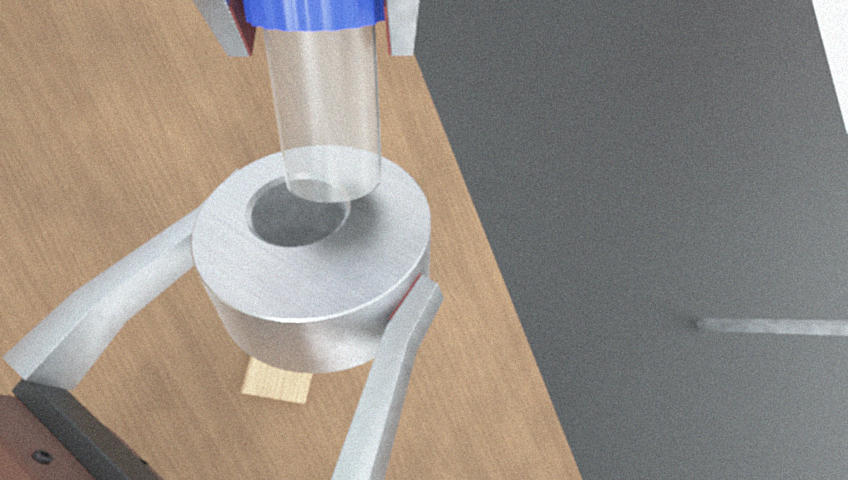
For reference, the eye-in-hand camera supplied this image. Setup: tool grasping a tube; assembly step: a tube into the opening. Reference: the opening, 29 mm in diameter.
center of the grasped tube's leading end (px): [335, 182]
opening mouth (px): [298, 207]
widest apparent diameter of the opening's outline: 97 px
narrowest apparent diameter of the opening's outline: 66 px
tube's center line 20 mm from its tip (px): [328, 117]
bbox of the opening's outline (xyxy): [250, 175, 345, 243]
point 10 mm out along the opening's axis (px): [292, 183]
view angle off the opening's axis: 46 degrees
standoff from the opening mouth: 8 mm
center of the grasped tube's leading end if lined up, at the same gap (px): [293, 189]
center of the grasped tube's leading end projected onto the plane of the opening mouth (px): [338, 200]
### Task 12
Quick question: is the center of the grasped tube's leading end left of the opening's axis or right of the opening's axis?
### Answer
right
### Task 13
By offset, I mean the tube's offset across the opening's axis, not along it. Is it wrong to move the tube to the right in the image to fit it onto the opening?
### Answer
Yes
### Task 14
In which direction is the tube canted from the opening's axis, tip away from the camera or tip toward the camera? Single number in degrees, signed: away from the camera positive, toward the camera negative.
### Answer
-16
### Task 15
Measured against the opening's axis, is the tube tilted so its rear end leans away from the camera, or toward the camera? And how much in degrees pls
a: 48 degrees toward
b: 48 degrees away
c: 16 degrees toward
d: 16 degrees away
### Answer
d
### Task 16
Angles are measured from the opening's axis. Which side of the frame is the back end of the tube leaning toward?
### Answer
Right
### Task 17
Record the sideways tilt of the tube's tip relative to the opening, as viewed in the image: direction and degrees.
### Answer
Left, 4°
